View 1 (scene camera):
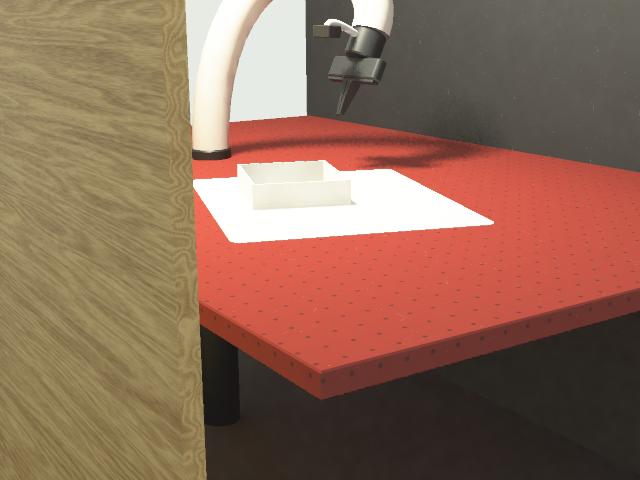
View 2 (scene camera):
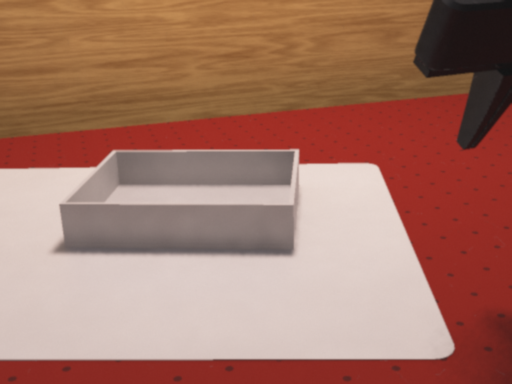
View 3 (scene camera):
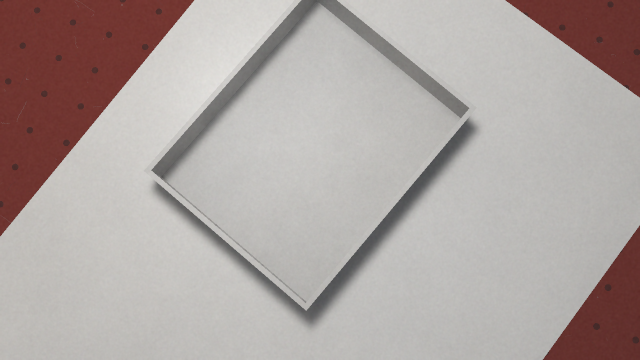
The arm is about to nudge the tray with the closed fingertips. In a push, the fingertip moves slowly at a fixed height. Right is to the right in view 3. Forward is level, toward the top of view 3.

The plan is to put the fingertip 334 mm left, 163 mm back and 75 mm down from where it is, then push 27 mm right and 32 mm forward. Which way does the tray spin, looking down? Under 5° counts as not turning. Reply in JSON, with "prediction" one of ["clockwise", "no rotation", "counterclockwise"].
{"prediction": "no rotation"}
